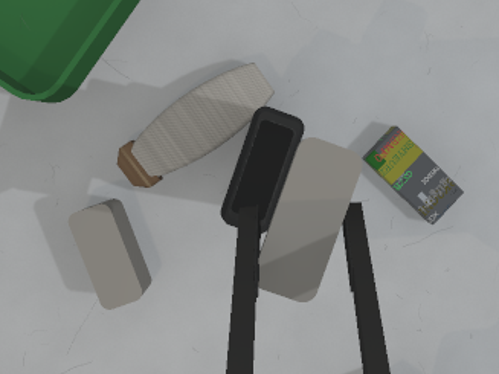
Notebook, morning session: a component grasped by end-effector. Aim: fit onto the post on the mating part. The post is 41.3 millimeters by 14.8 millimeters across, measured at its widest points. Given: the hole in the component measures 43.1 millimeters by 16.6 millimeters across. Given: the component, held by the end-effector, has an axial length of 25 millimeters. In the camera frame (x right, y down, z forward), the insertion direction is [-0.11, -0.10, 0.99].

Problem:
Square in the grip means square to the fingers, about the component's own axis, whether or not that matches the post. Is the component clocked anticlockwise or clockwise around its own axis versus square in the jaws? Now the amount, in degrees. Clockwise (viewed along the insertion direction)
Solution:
22 degrees clockwise
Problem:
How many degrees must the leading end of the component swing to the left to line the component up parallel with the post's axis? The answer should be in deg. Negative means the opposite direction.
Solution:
2
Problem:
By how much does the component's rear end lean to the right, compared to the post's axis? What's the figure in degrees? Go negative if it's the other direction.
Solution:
-2
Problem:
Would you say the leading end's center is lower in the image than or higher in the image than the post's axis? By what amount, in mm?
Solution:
11.0 mm lower
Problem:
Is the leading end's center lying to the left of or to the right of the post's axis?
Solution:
Right
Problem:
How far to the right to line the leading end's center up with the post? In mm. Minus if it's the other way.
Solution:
-13.7
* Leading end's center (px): [305, 211]
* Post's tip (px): [262, 173]
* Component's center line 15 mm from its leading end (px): [306, 216]
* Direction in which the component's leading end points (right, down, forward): [-0.08, -0.09, 0.99]
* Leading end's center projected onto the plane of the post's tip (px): [302, 204]
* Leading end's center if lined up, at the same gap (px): [261, 177]
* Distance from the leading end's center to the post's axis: 17.6 mm
